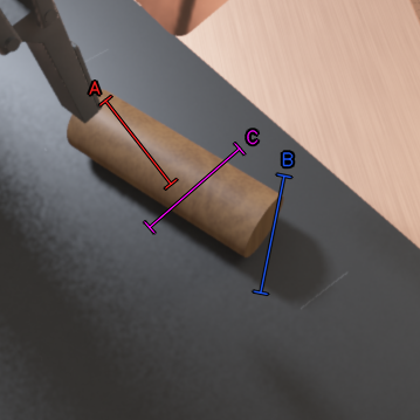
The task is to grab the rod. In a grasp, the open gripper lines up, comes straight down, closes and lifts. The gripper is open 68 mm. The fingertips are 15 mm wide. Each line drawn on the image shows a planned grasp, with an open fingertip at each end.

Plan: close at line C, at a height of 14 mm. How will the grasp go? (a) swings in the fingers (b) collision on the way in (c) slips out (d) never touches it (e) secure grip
e
